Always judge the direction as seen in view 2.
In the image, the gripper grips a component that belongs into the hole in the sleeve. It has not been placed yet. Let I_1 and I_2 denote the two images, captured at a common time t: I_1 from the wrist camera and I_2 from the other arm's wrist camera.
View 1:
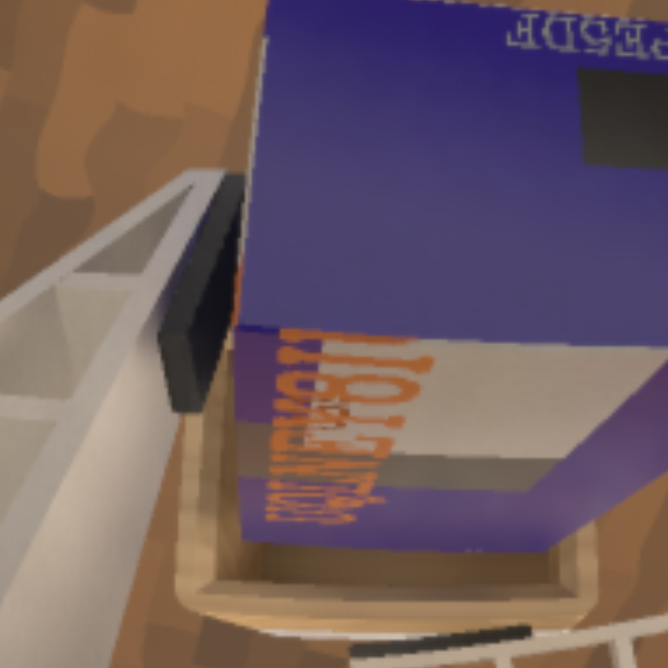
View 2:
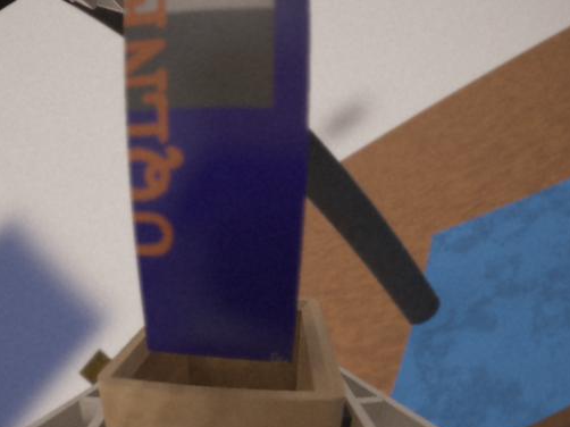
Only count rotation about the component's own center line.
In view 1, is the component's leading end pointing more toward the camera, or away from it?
away
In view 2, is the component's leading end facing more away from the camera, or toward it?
away
